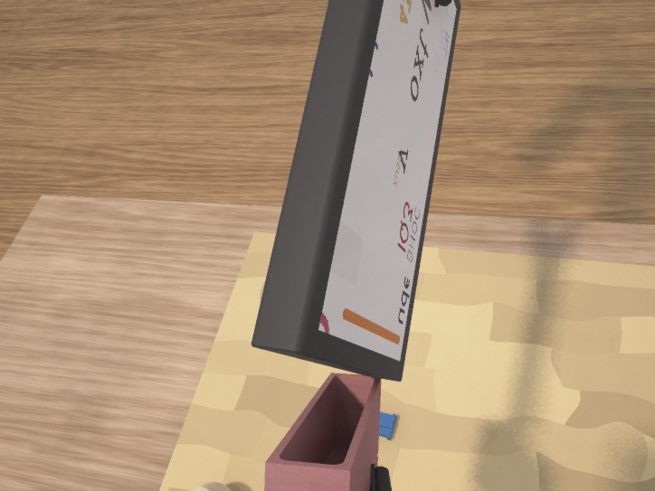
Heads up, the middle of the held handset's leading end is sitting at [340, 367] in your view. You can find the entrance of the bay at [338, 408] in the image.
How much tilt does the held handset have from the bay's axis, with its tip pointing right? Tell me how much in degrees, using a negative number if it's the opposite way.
-9

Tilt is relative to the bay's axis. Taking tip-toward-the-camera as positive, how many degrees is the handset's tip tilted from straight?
16 degrees

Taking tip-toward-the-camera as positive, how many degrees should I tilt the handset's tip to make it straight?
-16 degrees

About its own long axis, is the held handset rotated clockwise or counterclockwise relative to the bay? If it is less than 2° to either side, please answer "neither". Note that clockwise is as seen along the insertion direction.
clockwise

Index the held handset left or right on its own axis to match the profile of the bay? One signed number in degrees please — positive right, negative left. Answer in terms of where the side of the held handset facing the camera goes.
17

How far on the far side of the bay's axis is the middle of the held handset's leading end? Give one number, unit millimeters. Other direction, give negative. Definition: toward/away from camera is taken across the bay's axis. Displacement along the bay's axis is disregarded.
-0.1

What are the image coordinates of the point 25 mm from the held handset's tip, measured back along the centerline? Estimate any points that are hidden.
[360, 258]

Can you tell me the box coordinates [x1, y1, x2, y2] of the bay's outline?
[276, 374, 375, 465]

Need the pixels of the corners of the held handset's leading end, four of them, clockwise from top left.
[246, 345], [298, 354], [403, 382], [366, 376]

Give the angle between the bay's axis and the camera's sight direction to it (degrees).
72

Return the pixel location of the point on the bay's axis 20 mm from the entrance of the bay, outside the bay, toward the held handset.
[341, 318]

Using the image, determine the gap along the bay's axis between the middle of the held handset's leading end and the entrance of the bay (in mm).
9.1

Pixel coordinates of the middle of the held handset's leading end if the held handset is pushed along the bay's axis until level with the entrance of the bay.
[339, 408]
